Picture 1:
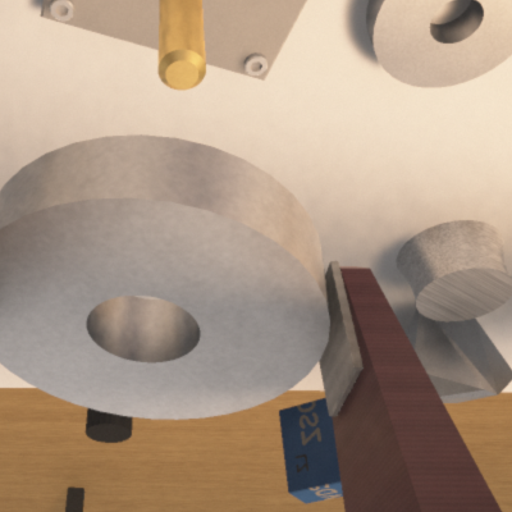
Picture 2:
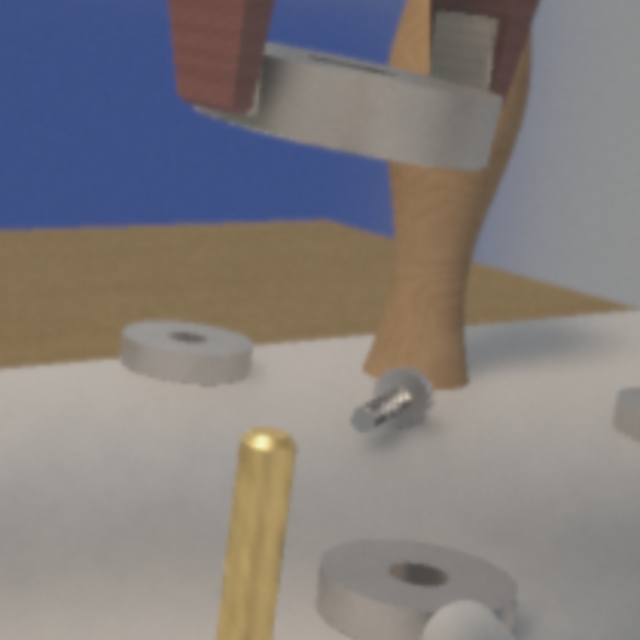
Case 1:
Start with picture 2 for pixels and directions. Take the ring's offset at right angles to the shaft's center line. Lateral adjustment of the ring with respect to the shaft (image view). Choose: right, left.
Left
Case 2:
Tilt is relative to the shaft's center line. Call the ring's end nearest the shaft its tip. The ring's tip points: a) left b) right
a
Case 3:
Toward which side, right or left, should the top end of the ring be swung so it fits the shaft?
left
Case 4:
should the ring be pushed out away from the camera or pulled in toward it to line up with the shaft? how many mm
pulled in toward the camera, 2 mm
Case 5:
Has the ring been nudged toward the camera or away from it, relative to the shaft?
Away from it
